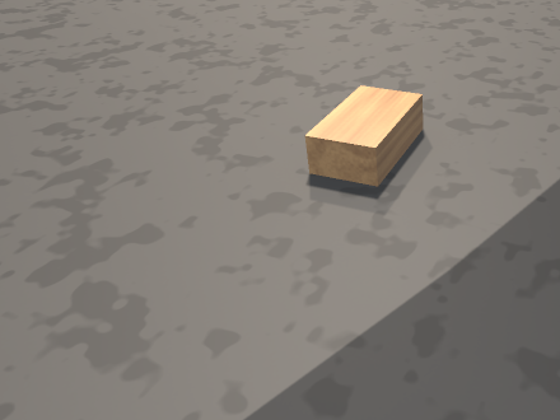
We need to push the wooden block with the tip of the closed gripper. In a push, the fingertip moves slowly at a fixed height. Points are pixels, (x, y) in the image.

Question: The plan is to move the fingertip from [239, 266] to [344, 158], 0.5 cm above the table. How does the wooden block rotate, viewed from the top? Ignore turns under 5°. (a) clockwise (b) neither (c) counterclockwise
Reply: b
